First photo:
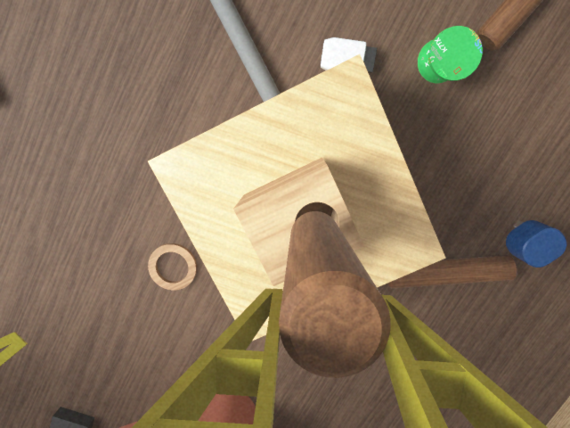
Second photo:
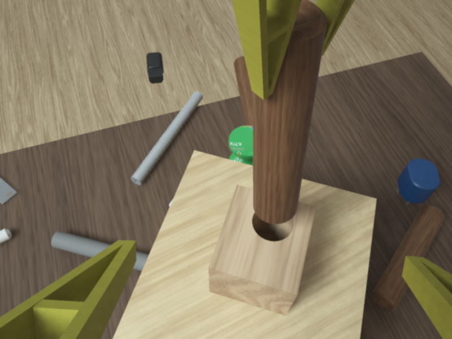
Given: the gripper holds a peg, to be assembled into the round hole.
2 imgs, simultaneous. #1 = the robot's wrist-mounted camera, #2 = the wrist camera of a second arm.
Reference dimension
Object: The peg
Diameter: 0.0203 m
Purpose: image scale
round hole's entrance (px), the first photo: (317, 224)
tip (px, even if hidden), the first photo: (314, 234)
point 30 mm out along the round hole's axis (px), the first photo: (320, 242)
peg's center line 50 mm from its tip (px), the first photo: (321, 263)
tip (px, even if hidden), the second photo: (275, 207)
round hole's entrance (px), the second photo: (272, 222)
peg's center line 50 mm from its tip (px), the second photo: (280, 134)
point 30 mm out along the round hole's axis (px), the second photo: (280, 192)
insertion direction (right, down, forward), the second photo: [-0.02, 0.55, 0.84]
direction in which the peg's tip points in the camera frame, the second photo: [0.06, 0.60, 0.80]
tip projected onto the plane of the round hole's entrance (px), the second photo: (270, 224)
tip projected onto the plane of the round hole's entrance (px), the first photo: (313, 223)
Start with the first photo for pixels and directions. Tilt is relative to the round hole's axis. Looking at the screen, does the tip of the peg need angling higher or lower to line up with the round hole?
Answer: Higher
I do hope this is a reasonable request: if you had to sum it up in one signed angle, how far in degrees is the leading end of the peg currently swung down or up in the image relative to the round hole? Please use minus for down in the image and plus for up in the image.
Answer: -6°
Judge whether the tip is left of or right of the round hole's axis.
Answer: left
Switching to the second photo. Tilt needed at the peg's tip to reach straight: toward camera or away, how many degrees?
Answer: Away, 2°
